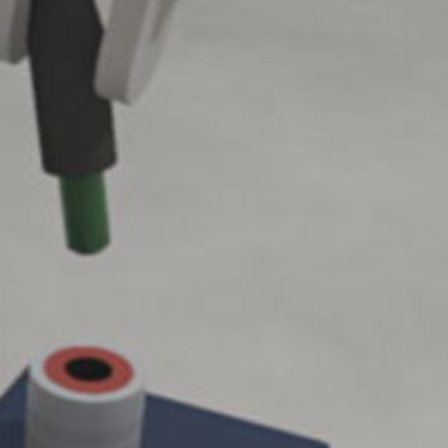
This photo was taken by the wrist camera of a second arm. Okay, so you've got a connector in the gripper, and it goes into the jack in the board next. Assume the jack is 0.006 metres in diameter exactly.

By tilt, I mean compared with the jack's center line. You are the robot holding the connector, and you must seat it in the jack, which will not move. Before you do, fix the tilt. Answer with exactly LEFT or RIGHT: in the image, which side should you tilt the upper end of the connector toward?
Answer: RIGHT
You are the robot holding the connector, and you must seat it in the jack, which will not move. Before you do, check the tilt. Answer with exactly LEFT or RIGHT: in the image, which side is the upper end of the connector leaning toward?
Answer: LEFT
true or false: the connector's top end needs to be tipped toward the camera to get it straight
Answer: true
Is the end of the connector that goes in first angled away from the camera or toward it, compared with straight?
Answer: toward
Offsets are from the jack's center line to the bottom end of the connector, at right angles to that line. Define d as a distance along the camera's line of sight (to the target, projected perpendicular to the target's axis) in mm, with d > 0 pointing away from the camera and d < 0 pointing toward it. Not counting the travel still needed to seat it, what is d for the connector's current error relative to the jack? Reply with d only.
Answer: 7.5
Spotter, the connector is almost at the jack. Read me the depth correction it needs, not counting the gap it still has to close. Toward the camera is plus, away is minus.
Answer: +7.5 mm
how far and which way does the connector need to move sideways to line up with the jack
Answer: 1.2 mm right
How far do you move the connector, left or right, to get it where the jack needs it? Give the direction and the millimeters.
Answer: 1.2 mm right
